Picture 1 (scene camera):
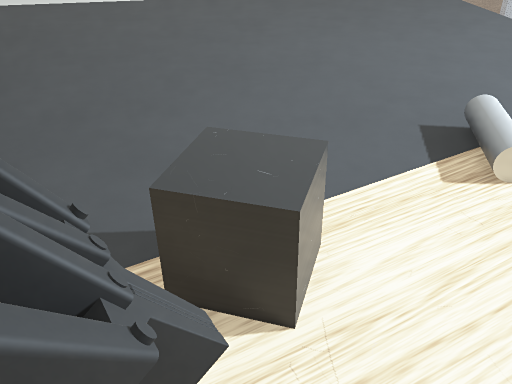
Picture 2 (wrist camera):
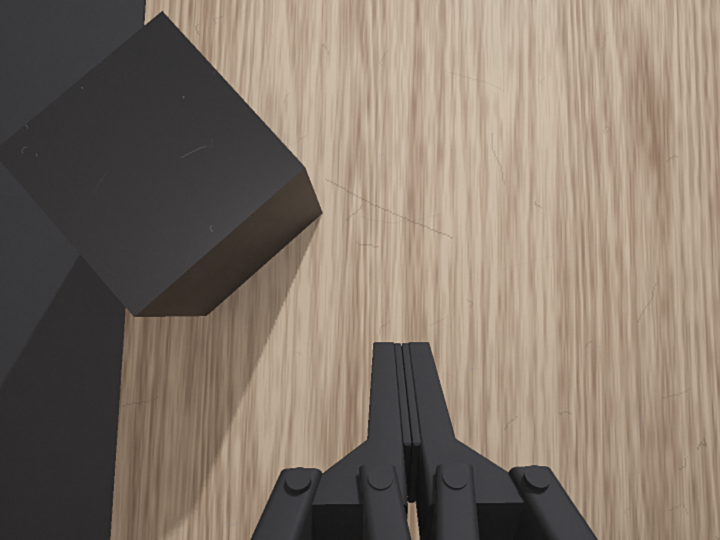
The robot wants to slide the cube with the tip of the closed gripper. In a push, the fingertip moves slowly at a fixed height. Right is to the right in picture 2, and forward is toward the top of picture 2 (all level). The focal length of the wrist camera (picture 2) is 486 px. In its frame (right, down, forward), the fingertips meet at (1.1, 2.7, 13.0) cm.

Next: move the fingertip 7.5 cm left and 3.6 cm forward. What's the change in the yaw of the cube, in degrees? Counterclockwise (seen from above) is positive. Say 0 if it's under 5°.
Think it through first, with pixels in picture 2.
The push goes from (399, 372) to (124, 238).
In picture 2, it goes mostly left.
The center of mass is at (188, 188). Projected to the push's height, it's at (170, 175).
The push's line passes below the center of mass.
Pushing left, below the center of mass, turns it clockwise.
Answer: -39
